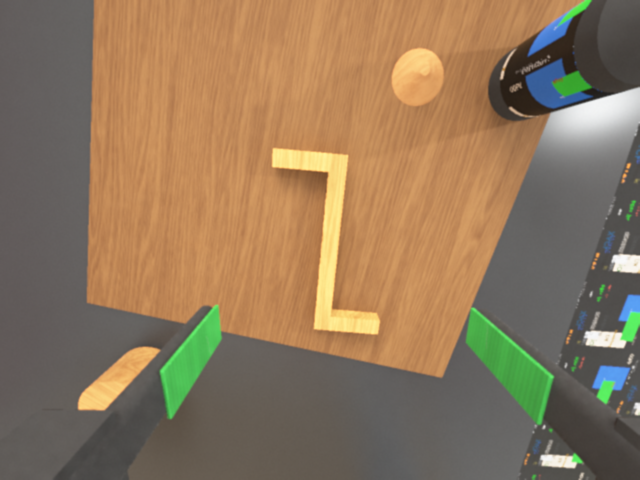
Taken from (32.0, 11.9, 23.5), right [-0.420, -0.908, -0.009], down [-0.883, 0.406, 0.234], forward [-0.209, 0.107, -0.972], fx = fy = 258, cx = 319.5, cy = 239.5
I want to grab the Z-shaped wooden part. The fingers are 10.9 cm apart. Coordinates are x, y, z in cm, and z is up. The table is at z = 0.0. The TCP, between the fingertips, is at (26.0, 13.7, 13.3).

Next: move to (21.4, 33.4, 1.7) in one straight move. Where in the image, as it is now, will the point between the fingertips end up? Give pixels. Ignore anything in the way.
(171, 369)

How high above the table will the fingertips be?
1.7 cm

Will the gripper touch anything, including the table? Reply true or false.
true
